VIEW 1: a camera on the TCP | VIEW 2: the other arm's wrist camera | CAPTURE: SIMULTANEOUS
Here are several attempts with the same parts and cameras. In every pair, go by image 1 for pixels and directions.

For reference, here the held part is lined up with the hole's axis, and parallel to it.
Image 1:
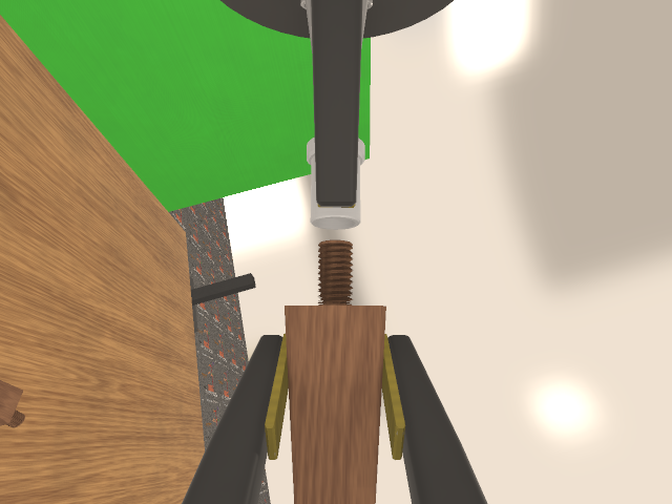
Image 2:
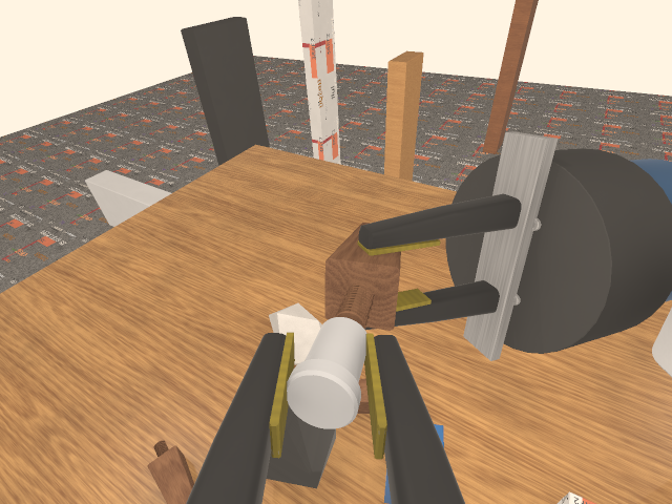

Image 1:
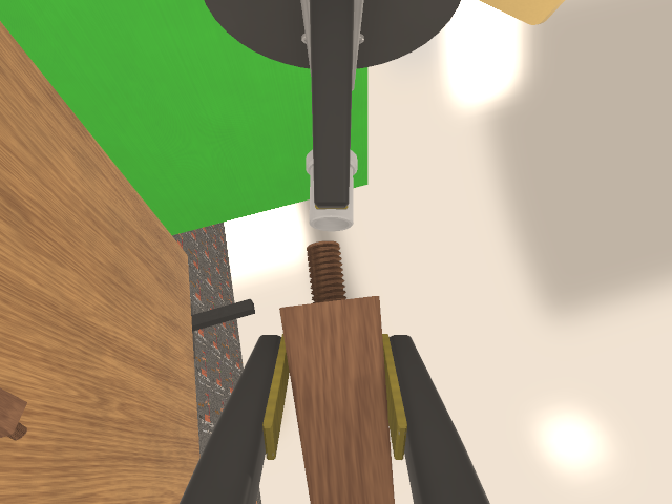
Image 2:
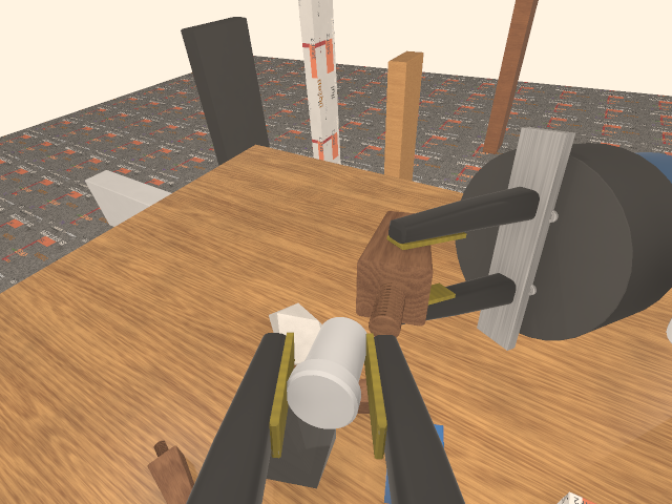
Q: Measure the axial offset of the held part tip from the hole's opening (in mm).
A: 10 mm

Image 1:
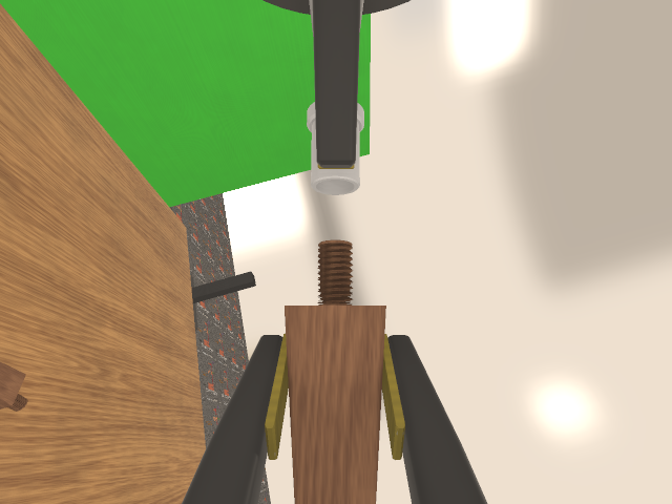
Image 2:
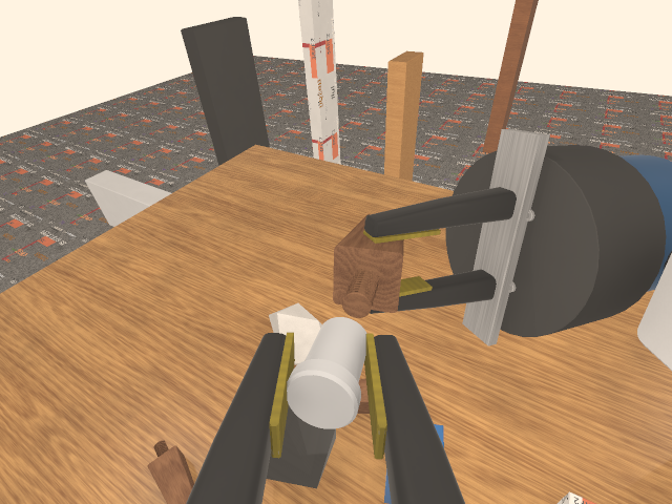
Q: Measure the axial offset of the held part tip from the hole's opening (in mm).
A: 17 mm

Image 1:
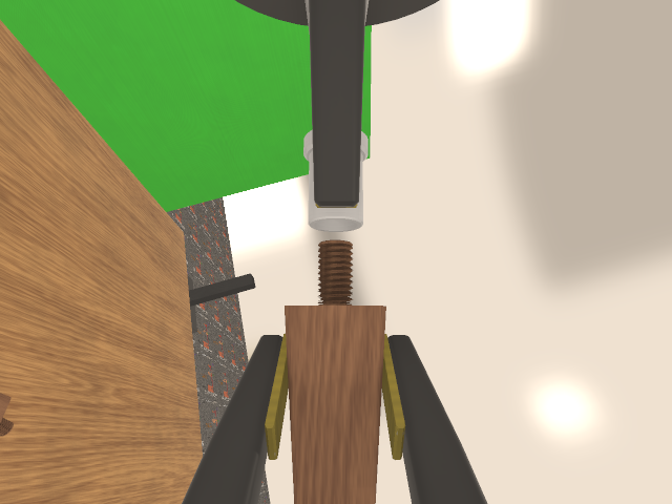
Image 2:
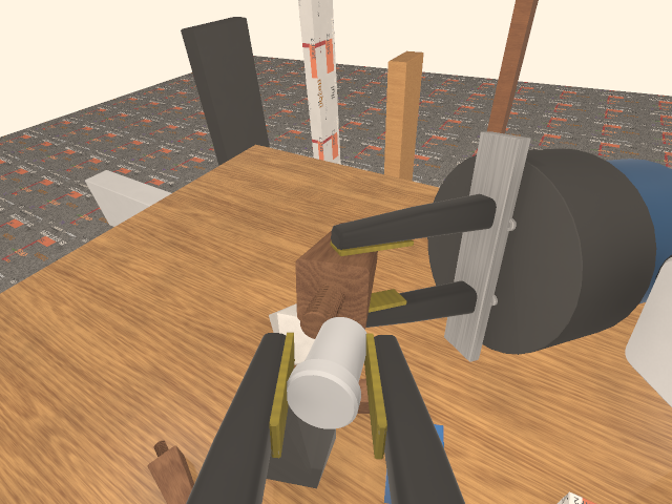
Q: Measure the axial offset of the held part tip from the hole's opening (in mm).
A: 3 mm

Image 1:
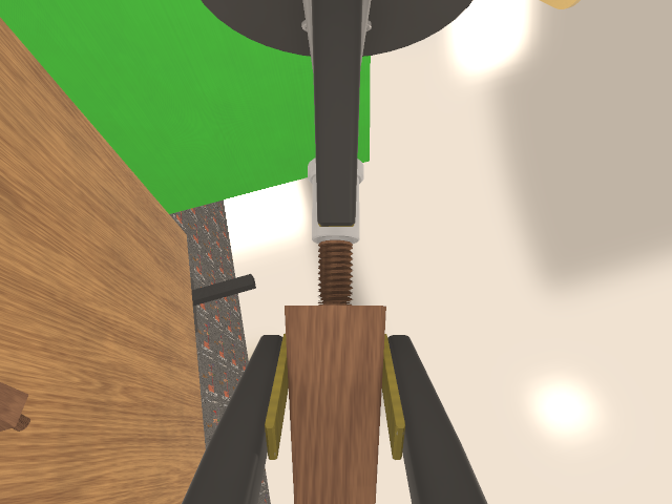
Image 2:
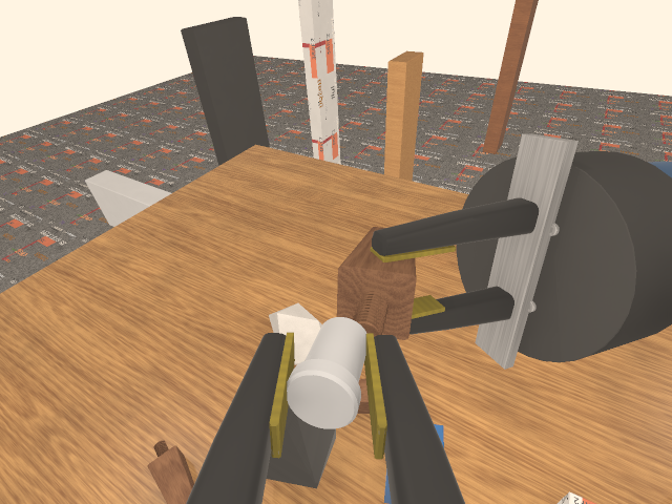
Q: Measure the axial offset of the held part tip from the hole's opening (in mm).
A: 2 mm
